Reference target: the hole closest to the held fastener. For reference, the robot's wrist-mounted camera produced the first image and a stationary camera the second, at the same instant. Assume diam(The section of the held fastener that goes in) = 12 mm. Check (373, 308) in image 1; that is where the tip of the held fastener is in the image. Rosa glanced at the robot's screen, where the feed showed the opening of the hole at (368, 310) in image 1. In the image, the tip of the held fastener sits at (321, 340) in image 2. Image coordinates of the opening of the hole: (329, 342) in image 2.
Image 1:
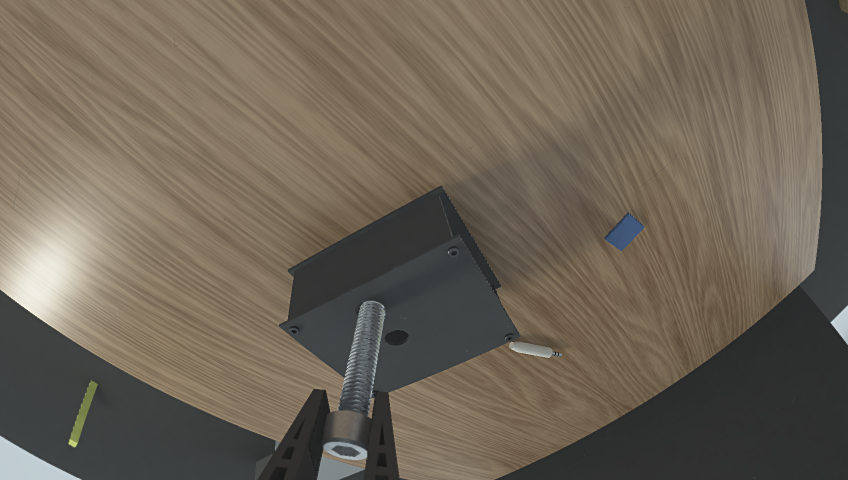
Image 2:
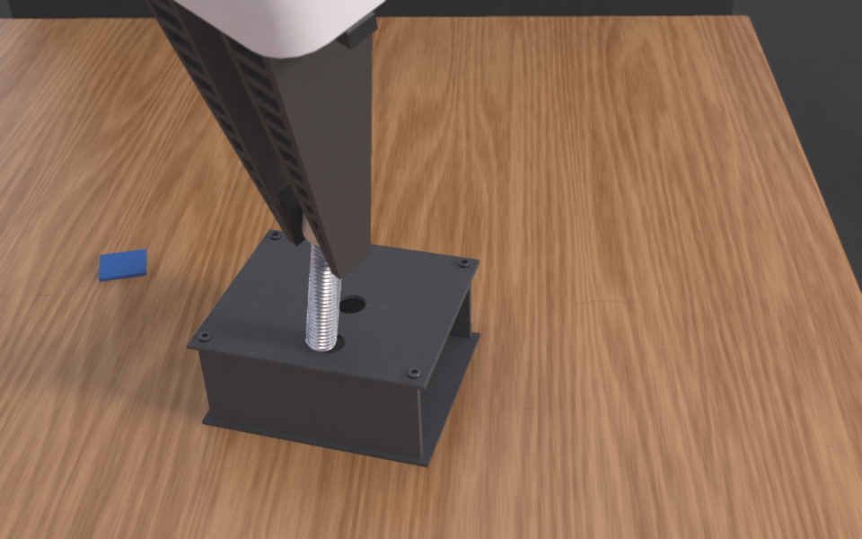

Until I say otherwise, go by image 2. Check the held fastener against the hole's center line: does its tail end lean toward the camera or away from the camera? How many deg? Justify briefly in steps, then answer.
Tip at (321, 340)
30 mm back along its center line: (324, 286)
If it were straight, that would be at (314, 278)
The difference has a component of 7.4 px toward the camera
At about 1.61 px/mm, that's 7.4 / 1.61 = 4.6 mm
Its tail end leans asin(4.6 / 30) = 9° that way, so its tip points away from the camera
Answer: 9° toward
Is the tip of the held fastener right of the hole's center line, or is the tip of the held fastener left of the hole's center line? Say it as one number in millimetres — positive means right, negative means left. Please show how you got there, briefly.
Tip at (321, 340), hole at (329, 342)
Gap along the axis ≈ 1.2 mm
Pushed straight in, it lands at (321, 343)
Its miss has a component of 7.9 px left
Scale that way ≈ 2.59 px/mm
Offset = 7.9 / 2.59 = 3.1 mm
Answer: -3.1
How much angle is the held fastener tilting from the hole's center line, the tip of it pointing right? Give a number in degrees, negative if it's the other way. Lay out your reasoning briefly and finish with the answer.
Tip at (321, 340)
30 mm back along its center line: (324, 286)
If it were straight, that would be at (314, 278)
The difference has a component of 9.8 px right
At about 2.71 px/mm, that's 9.8 / 2.71 = 3.6 mm
Its tail end leans asin(3.6 / 30) = 7° that way, so its tip points left
Answer: -7
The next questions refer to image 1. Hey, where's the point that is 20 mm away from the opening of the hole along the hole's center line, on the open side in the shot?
(371, 344)
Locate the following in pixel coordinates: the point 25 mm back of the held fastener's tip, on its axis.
(364, 352)
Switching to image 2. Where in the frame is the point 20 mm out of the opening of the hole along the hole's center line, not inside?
(324, 302)
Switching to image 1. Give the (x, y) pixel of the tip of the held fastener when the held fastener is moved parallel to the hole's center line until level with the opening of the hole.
(373, 306)
